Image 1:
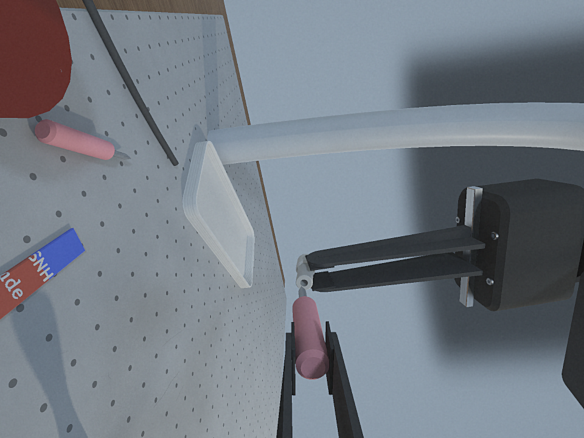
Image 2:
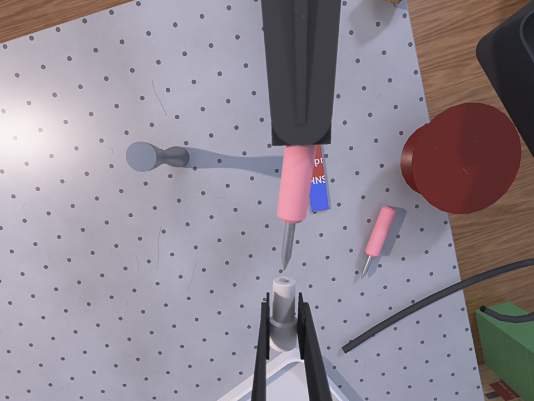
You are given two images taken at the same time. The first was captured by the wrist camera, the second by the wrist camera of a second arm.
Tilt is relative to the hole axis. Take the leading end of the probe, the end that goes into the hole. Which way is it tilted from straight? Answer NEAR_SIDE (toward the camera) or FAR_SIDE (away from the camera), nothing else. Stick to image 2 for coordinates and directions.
FAR_SIDE

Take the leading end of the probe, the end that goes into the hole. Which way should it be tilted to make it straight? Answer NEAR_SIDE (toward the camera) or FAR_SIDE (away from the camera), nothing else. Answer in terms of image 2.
NEAR_SIDE

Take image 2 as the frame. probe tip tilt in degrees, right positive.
-5

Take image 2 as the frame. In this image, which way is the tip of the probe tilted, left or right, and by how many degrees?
Left, 5 degrees

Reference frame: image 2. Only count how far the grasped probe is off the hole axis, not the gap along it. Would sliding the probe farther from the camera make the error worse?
Yes

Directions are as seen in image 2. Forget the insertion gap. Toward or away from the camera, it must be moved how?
Toward the camera
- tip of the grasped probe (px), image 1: (301, 286)
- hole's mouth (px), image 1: (304, 282)
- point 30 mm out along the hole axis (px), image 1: (301, 308)
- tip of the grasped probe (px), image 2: (284, 269)
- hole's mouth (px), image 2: (284, 280)
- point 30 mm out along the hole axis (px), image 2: (286, 220)
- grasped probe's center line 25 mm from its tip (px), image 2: (290, 222)
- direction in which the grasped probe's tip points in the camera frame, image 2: [-0.10, 0.96, 0.26]
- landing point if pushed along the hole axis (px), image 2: (284, 279)
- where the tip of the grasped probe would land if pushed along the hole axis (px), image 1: (301, 283)
